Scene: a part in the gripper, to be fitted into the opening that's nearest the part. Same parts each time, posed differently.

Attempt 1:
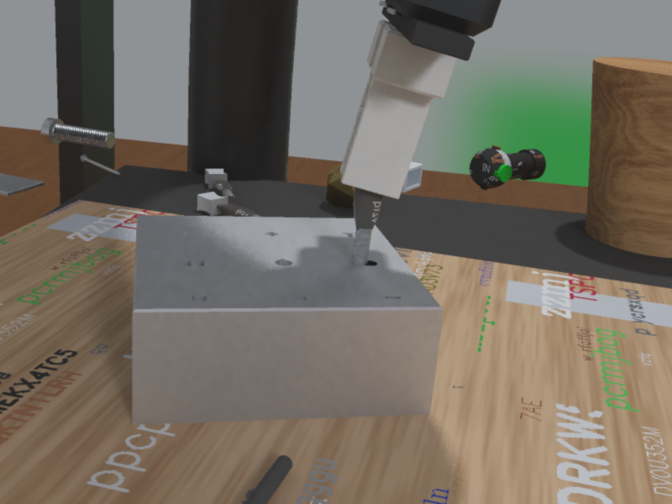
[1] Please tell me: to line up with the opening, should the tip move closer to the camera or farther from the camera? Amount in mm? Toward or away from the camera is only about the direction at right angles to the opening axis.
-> Farther, 0.4 mm
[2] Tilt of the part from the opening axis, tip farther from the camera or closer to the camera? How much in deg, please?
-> Farther, 1 degree
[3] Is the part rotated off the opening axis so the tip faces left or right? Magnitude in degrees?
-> Left, 2 degrees
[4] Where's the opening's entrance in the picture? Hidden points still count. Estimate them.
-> (369, 263)

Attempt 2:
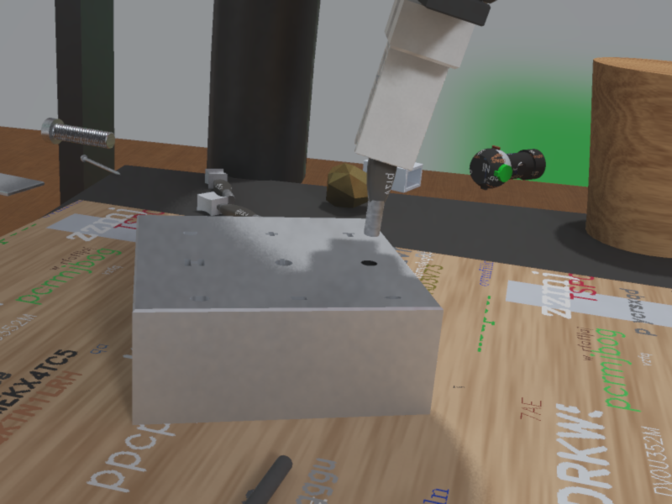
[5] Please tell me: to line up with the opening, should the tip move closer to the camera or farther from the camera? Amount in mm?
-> Closer, 1.6 mm
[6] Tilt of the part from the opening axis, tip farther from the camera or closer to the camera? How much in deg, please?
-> Farther, 1 degree
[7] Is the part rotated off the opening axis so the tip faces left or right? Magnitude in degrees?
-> Left, 3 degrees
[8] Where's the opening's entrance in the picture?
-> (369, 263)

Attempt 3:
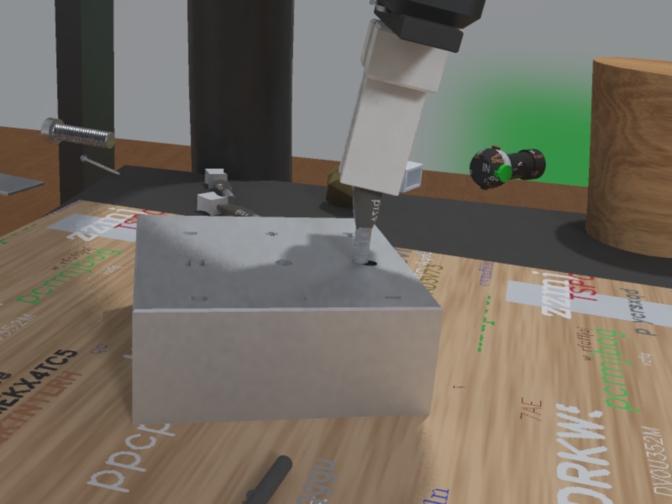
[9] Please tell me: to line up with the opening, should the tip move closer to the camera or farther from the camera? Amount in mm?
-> Farther, 0.4 mm
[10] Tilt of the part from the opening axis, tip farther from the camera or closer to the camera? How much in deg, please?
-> 0 degrees
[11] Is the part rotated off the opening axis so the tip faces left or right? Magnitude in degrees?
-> Left, 1 degree
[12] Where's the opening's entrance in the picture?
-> (369, 263)

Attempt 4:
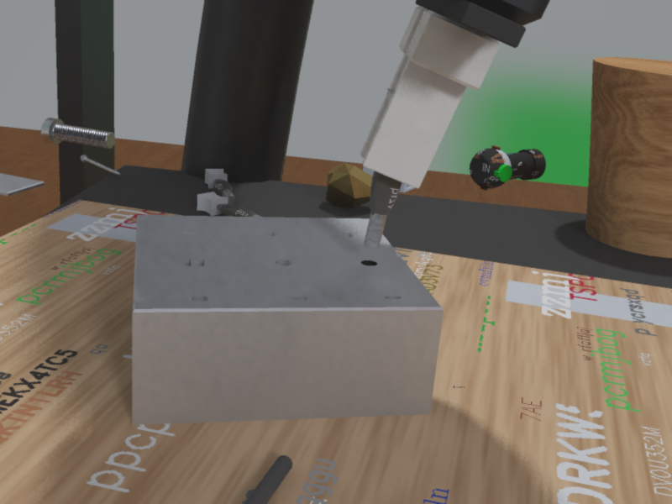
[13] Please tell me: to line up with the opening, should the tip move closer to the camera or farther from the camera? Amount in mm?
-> Farther, 1.4 mm
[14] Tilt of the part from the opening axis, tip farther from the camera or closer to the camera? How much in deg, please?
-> Farther, 5 degrees
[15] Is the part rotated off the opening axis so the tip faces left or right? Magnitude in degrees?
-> Left, 7 degrees
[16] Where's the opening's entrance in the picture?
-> (369, 263)

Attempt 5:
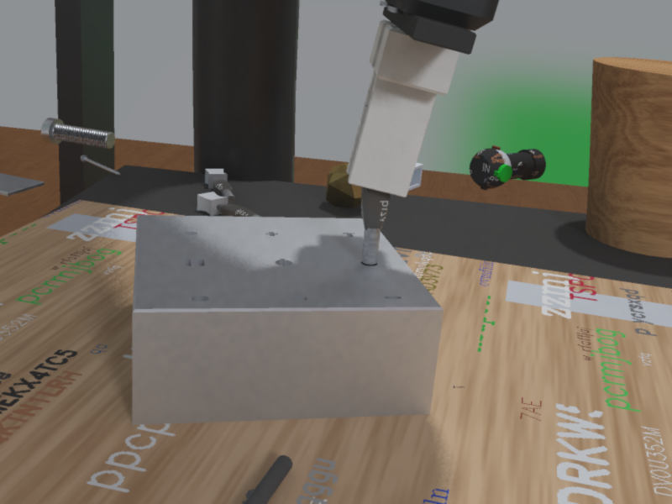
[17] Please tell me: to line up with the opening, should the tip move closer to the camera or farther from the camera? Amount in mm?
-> 0.0 mm
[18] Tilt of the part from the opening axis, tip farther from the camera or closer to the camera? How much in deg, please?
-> 0 degrees
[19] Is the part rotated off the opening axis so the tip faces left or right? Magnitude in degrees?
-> 0 degrees
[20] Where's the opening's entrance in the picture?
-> (369, 263)

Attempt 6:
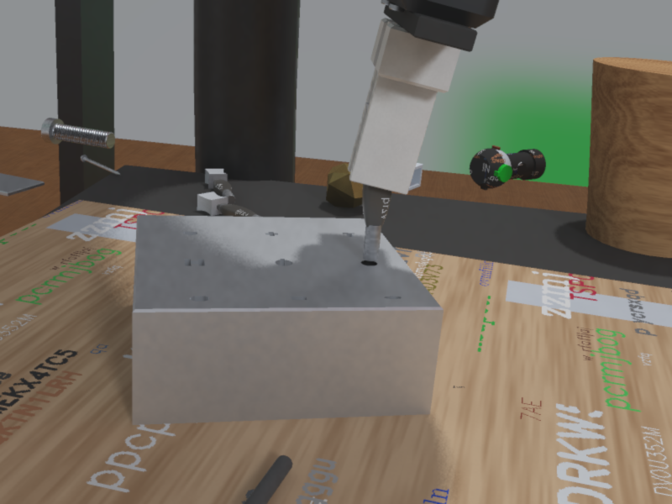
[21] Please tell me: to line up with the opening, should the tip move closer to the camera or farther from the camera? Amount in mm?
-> Closer, 1.9 mm
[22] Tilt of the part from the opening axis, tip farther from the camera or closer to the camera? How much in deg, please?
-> 0 degrees
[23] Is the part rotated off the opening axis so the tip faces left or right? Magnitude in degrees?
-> 0 degrees
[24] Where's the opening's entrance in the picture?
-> (369, 263)
